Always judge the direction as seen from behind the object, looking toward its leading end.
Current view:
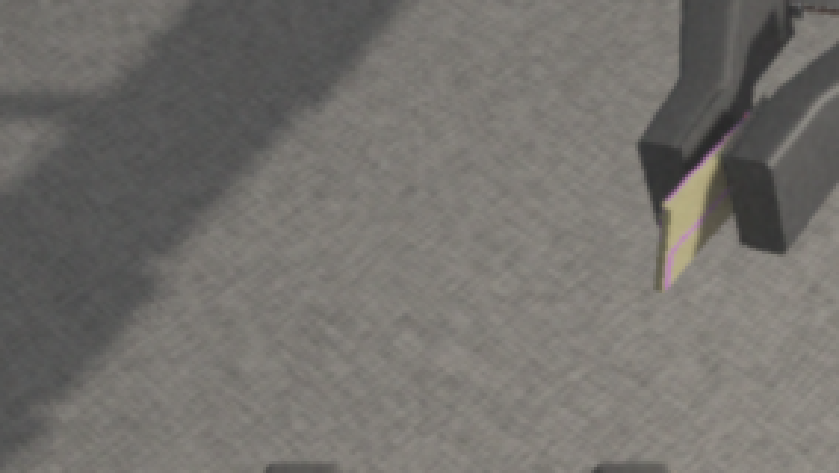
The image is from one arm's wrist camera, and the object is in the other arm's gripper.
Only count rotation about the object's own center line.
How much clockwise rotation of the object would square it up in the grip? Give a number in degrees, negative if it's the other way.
17

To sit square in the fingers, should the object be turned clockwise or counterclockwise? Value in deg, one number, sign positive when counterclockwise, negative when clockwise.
-17
